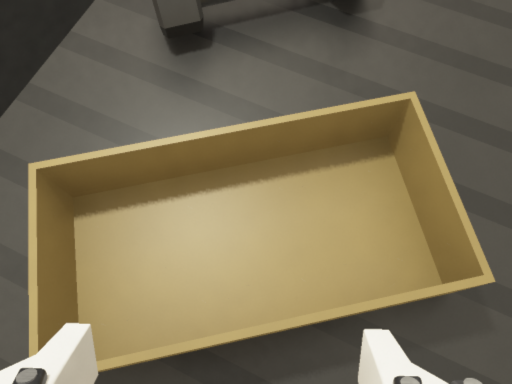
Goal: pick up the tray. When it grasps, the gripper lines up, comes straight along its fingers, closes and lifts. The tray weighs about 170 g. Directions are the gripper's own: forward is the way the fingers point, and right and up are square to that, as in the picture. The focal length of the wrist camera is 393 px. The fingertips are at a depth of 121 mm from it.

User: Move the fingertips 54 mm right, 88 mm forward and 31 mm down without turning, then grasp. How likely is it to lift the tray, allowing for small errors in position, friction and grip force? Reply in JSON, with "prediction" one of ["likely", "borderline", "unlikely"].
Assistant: {"prediction": "unlikely"}

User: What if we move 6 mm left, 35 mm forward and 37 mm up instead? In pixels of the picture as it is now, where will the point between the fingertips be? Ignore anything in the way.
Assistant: [216, 201]

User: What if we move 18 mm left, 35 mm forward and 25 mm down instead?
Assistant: [192, 339]

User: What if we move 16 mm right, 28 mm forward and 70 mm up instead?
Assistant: [283, 110]

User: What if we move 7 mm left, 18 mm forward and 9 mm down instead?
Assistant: [212, 337]

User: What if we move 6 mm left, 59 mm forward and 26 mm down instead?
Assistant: [226, 307]
